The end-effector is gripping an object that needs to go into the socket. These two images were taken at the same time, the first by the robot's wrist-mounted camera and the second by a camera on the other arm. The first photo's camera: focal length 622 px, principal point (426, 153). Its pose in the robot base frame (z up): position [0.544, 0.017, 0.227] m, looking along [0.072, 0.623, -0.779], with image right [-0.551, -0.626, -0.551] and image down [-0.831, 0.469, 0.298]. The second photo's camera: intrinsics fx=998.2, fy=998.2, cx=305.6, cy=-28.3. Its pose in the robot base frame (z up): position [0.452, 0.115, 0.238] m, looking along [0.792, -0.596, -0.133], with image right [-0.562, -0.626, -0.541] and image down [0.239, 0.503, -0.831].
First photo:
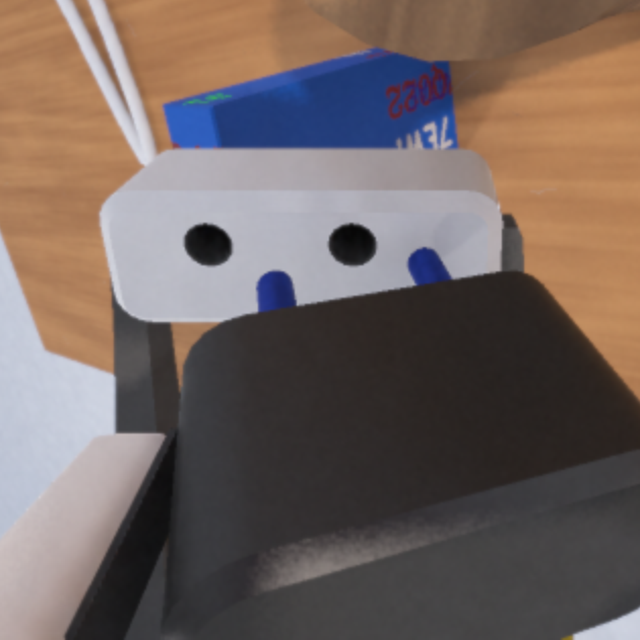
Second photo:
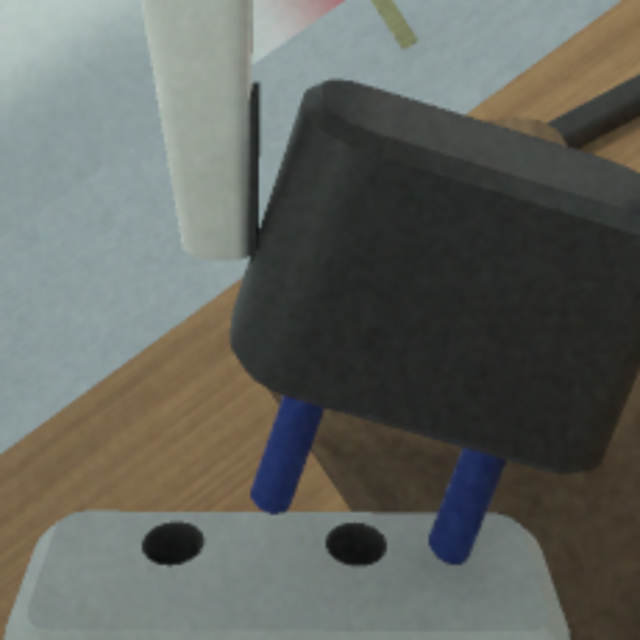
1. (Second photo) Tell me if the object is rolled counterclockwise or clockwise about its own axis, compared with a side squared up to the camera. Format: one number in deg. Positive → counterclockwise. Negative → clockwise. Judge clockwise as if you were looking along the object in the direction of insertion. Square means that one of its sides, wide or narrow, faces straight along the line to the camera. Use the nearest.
+17
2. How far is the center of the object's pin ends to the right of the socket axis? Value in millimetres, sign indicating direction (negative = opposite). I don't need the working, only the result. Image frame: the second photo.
+10
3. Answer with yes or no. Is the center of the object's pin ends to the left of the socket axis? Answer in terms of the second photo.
No
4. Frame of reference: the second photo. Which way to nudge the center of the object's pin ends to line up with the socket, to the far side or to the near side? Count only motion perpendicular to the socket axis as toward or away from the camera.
Far side
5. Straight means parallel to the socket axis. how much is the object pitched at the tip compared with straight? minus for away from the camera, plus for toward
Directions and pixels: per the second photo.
-2°
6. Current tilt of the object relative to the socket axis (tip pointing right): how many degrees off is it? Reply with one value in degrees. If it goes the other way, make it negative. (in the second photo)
-17
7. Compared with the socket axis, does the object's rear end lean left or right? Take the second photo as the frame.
Right
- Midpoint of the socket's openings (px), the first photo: (280, 245)
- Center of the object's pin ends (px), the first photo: (350, 271)
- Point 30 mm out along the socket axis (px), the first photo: (204, 413)
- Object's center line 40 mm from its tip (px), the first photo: (454, 571)
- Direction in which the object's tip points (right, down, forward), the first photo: [-0.29, -0.36, 0.88]
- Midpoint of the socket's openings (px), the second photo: (264, 543)
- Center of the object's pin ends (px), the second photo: (358, 526)
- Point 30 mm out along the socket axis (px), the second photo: (266, 270)
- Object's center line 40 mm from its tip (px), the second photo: (489, 170)
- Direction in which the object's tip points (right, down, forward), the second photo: [-0.30, 0.94, 0.17]
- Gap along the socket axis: 3 mm
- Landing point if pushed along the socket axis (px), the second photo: (357, 557)
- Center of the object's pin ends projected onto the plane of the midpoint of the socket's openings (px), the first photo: (353, 257)
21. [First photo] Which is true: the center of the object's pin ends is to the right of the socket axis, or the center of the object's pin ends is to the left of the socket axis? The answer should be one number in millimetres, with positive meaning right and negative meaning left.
+10
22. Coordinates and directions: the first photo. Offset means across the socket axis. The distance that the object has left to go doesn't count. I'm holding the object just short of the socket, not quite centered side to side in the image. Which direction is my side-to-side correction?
Leftward.
